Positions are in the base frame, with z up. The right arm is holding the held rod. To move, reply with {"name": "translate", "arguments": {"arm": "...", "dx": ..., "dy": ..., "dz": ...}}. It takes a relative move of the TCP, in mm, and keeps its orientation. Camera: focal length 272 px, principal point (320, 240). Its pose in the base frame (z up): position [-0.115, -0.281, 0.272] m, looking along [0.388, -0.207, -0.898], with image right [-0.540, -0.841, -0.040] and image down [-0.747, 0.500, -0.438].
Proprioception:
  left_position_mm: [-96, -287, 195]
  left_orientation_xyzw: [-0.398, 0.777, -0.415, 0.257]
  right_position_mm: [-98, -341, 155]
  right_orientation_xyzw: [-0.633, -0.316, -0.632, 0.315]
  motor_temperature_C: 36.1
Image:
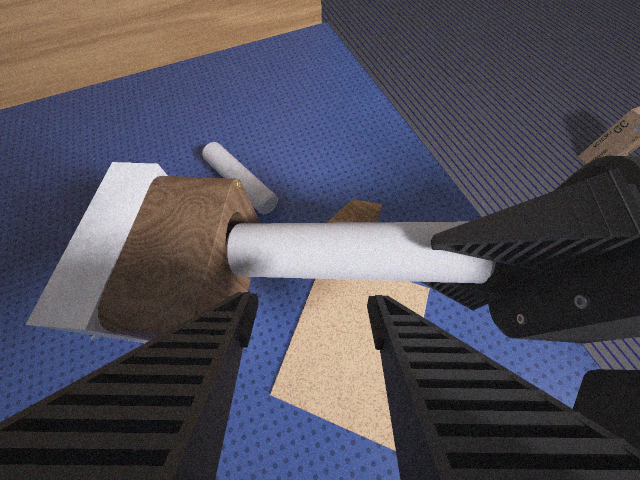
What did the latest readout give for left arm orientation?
[-0.398, 0.777, -0.415, 0.257]
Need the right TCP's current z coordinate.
155 mm
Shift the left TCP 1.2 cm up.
{"name": "translate", "arguments": {"arm": "left", "dx": 0, "dy": 0, "dz": 12}}
